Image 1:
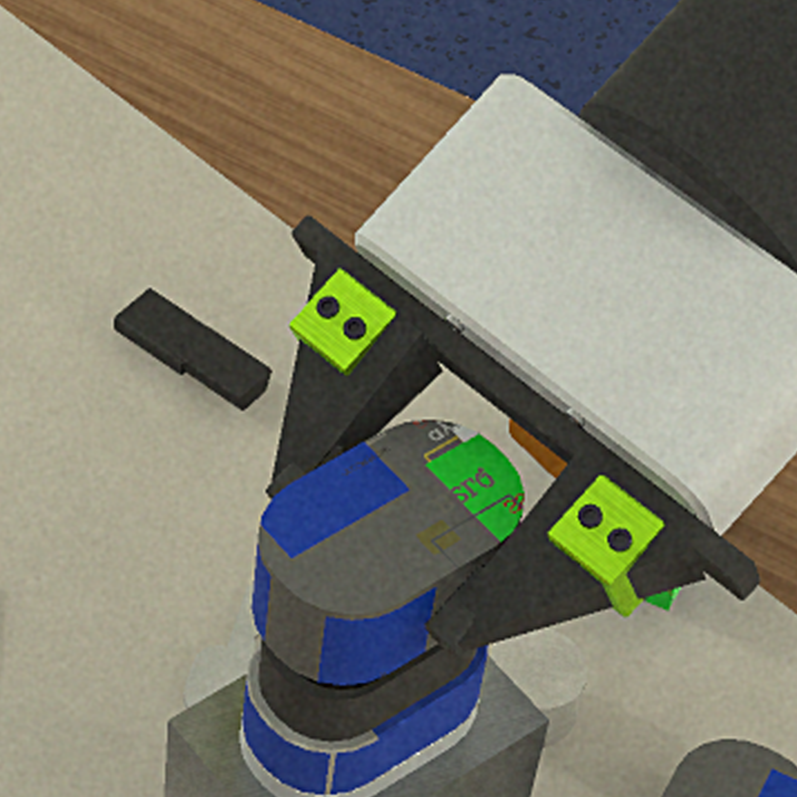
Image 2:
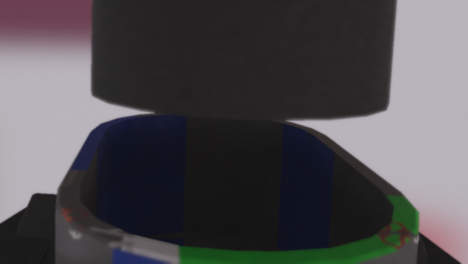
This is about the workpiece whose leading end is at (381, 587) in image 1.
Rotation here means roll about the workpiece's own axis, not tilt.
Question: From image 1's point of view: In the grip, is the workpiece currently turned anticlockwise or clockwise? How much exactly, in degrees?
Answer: 7 degrees clockwise

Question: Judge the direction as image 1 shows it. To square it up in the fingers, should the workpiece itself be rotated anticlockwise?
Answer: Yes
